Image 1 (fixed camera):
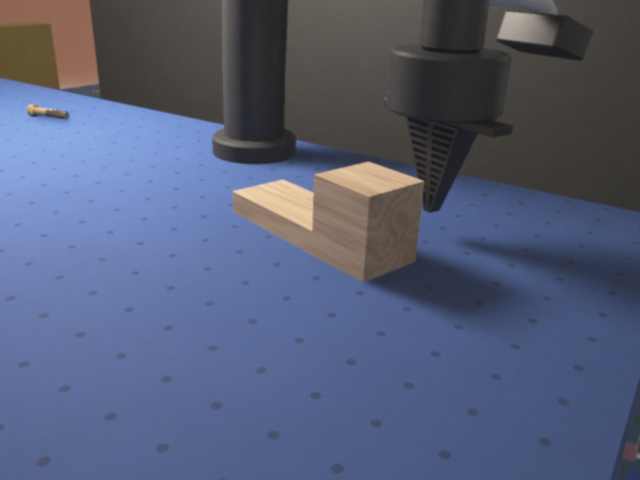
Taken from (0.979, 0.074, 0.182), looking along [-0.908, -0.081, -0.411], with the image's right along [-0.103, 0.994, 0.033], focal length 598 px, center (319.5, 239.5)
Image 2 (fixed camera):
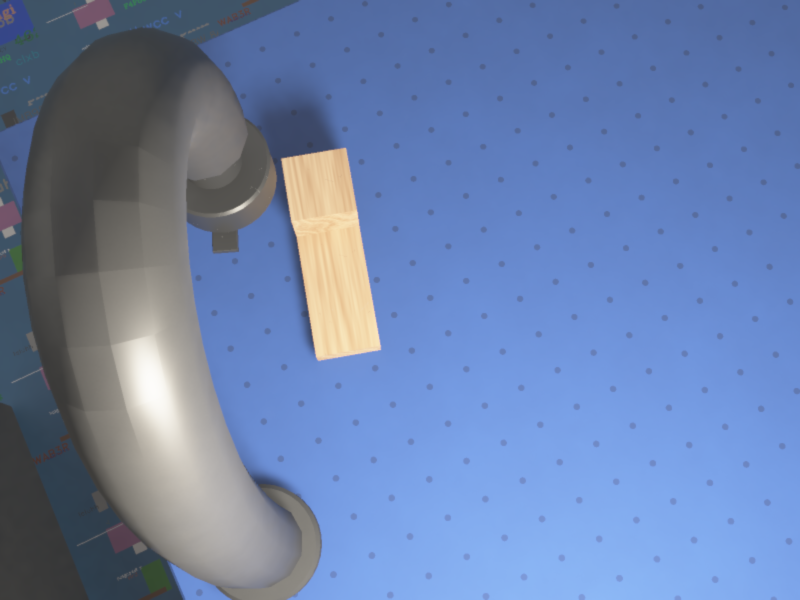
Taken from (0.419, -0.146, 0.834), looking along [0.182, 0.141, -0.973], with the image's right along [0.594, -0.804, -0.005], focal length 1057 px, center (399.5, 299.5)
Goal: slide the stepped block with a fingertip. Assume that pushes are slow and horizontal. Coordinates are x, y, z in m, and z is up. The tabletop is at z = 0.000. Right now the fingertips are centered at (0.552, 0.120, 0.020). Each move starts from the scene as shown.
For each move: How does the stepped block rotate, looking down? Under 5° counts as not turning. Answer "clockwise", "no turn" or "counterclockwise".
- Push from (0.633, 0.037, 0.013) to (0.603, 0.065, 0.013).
counterclockwise
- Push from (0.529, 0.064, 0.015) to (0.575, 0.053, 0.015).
no turn
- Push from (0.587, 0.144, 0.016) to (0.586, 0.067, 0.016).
clockwise
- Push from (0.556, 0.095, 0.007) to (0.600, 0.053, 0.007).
clockwise
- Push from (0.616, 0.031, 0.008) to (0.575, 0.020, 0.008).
clockwise
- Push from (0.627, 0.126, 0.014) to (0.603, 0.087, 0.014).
no turn
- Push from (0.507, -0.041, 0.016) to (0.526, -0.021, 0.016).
no turn
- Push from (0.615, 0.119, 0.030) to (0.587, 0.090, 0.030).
counterclockwise
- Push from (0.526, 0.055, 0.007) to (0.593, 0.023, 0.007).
counterclockwise
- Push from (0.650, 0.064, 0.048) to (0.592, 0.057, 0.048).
counterclockwise
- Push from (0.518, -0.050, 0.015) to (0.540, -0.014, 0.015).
no turn
